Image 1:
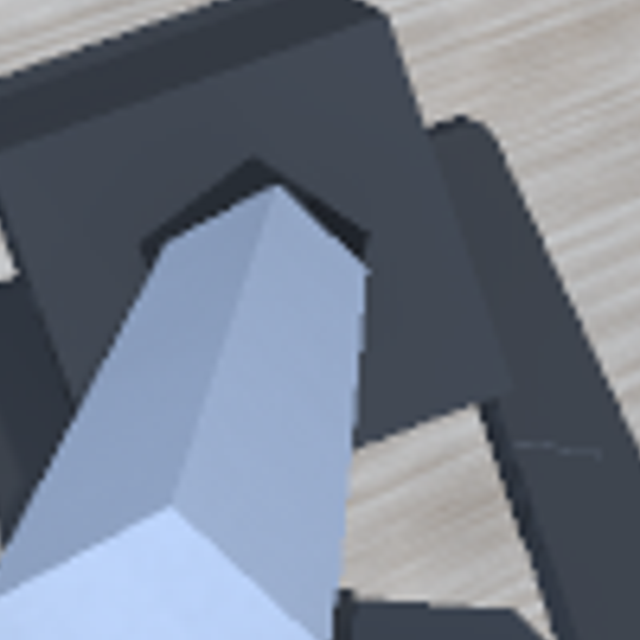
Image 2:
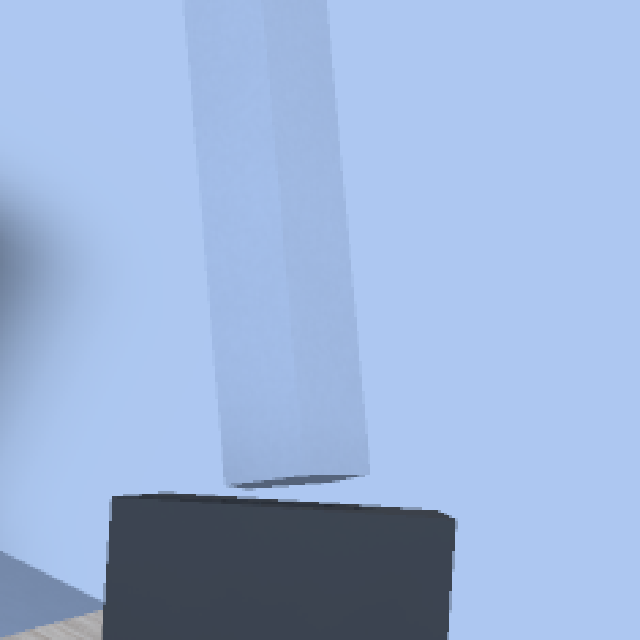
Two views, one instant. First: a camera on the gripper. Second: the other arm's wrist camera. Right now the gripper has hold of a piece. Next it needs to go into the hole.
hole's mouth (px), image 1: [255, 276]
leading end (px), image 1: [263, 287]
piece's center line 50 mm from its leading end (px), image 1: [220, 435]
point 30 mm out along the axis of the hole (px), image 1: [310, 356]
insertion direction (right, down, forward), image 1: [-0.18, -0.11, 0.98]
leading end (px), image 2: [295, 481]
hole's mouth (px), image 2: [293, 504]
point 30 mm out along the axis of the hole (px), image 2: [312, 215]
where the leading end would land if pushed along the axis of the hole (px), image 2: [294, 504]
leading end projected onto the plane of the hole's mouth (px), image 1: [259, 282]

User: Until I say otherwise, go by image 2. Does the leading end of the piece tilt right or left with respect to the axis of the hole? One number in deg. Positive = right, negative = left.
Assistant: 9

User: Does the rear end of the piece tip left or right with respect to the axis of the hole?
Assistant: left

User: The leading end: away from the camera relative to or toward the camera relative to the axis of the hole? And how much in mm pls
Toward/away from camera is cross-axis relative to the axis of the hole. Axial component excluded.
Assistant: toward, 0.5 mm

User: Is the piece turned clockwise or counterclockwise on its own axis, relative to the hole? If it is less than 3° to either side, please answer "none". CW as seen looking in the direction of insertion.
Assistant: clockwise

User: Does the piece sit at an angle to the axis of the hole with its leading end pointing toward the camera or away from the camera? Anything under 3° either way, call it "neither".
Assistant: toward

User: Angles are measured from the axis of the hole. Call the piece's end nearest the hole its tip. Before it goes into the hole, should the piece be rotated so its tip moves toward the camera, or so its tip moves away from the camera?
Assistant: It should be rotated so its tip moves away from the camera.
